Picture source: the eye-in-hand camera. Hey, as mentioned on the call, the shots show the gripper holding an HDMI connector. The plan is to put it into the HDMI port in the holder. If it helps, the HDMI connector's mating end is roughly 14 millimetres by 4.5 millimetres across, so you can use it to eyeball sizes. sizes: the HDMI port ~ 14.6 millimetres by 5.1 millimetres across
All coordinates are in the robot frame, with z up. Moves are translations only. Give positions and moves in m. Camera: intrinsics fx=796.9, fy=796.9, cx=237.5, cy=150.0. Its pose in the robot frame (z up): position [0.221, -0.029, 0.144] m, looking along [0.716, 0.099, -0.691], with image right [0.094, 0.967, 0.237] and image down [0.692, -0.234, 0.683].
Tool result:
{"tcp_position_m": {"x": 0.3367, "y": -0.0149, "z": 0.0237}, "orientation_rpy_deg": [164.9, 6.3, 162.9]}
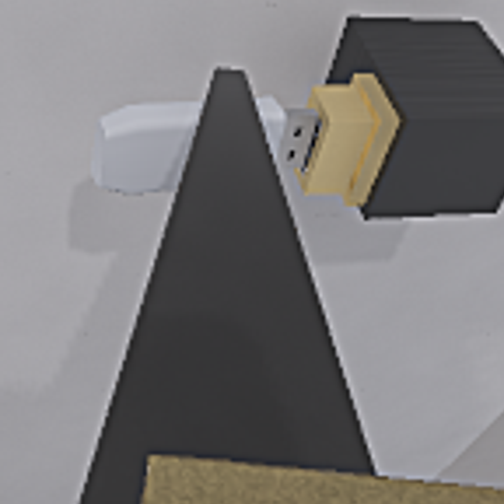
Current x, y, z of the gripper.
{"x": 0.3367, "y": -0.0149, "z": 0.0237}

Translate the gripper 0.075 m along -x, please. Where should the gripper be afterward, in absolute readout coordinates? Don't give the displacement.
{"x": 0.2617, "y": -0.0149, "z": 0.0237}
